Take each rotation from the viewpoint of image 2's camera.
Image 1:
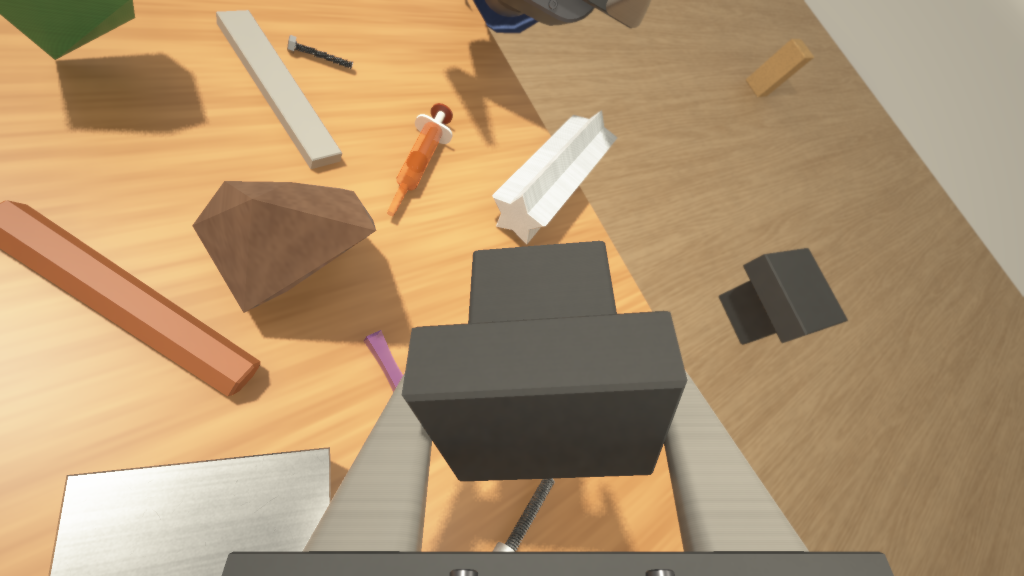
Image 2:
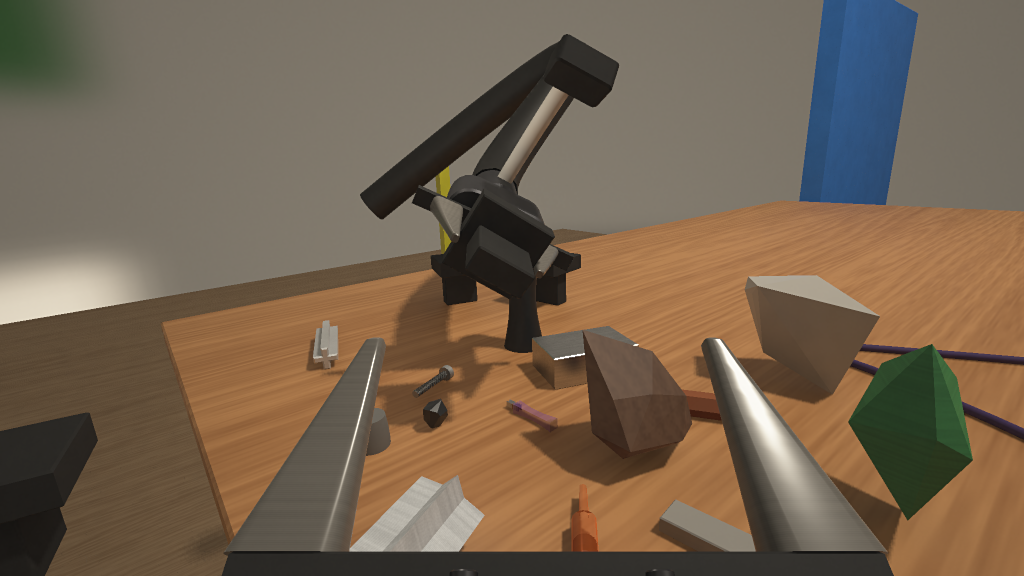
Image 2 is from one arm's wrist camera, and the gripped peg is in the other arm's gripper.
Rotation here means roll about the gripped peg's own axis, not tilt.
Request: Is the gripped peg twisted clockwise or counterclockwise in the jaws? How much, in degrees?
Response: 6.5° clockwise
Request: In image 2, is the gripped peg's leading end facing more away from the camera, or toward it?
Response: Toward
